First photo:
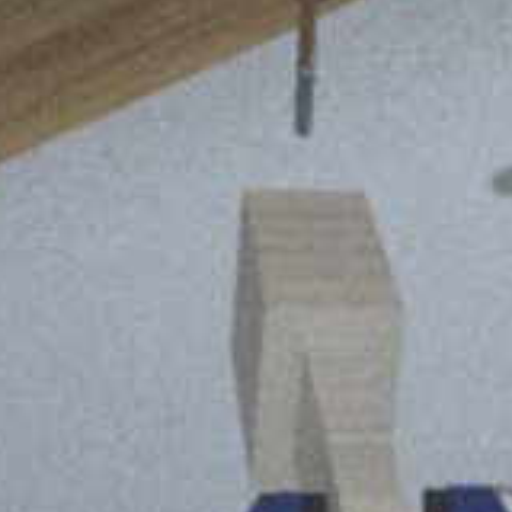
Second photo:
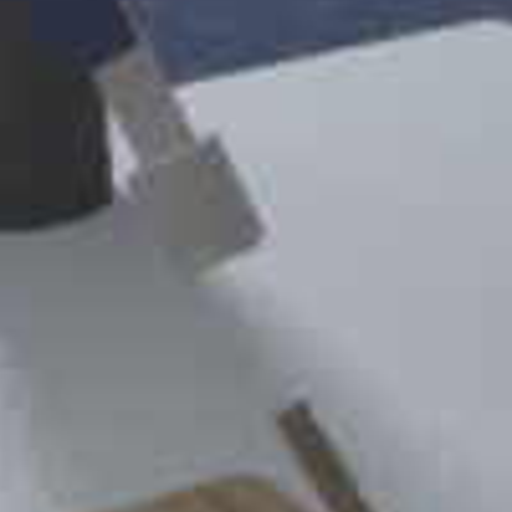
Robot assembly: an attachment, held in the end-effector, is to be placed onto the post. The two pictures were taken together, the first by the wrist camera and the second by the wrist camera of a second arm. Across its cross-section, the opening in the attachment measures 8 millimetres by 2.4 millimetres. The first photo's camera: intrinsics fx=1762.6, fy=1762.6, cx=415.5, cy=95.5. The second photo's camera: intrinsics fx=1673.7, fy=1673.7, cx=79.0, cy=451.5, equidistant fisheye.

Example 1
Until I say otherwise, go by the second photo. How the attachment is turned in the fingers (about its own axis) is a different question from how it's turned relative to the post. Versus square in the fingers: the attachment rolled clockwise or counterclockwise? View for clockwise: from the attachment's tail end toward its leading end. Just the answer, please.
Clockwise
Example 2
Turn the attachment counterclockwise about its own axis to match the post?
Yes
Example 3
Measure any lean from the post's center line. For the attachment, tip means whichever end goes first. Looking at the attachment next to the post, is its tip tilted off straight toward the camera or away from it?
Its tip is tilted off toward the camera.
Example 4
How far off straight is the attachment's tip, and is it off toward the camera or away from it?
7°, toward the camera
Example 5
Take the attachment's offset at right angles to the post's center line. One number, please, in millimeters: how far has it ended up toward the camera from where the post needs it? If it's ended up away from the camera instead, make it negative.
+1.0 mm
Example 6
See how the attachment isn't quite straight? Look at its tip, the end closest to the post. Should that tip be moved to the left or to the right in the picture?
Right
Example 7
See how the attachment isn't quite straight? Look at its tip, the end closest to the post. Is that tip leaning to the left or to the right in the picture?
Left
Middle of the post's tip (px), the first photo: [303, 105]
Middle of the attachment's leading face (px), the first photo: [297, 272]
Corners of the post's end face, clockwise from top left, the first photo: [299, 75], [308, 75], [307, 134], [298, 134]
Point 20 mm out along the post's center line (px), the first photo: [299, 181]
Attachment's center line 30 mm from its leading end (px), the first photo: [345, 480]
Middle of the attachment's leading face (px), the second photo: [221, 257]
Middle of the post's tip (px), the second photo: [286, 406]
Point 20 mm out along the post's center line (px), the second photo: [230, 316]
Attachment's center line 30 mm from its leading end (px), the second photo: [142, 102]
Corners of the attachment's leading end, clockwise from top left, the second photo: [187, 266], [267, 231], [258, 248], [174, 284]
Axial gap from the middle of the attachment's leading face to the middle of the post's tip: 30.2 mm
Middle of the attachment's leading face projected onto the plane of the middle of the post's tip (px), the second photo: [307, 396]
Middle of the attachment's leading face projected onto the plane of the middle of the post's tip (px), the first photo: [304, 143]
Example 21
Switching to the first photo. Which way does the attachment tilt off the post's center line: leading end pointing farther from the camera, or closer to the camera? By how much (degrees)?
Closer, 3 degrees
